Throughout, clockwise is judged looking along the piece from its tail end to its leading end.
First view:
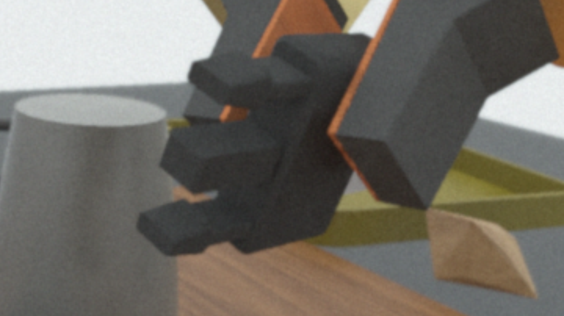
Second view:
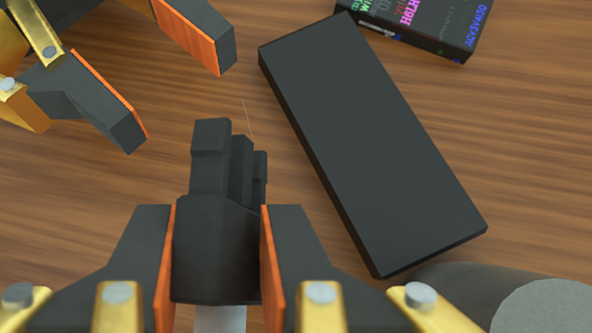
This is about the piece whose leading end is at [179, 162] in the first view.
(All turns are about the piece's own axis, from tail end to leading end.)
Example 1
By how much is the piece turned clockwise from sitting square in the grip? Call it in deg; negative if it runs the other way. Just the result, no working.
-24
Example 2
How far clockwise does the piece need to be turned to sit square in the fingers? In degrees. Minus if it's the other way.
24
